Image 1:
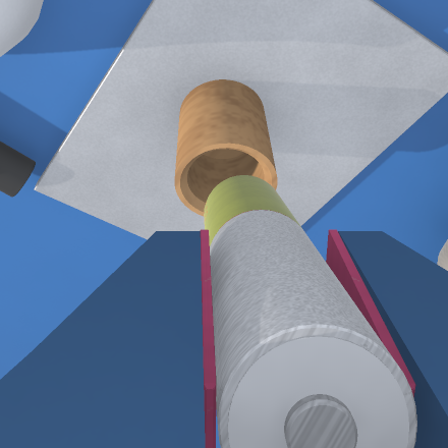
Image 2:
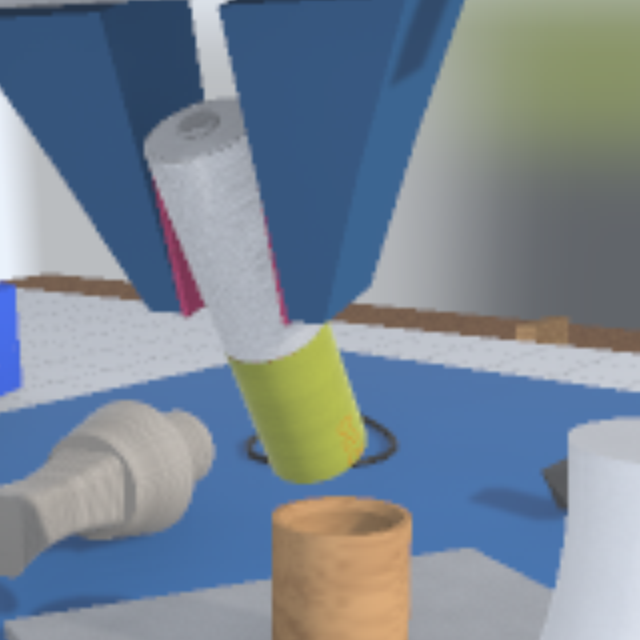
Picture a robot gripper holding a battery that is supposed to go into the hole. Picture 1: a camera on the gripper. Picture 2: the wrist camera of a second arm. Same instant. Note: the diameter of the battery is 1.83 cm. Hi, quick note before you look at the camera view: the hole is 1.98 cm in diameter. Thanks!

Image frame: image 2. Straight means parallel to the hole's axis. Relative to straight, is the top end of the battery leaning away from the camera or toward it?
It leans 26 degrees toward the camera.

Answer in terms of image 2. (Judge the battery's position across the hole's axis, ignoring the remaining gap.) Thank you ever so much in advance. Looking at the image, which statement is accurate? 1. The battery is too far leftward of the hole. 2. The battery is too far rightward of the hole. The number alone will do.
1

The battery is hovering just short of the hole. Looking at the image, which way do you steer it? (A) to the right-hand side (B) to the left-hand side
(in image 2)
A

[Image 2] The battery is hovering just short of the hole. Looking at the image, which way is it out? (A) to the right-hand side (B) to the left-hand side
B

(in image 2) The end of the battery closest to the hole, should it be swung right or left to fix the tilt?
It should be swung left.
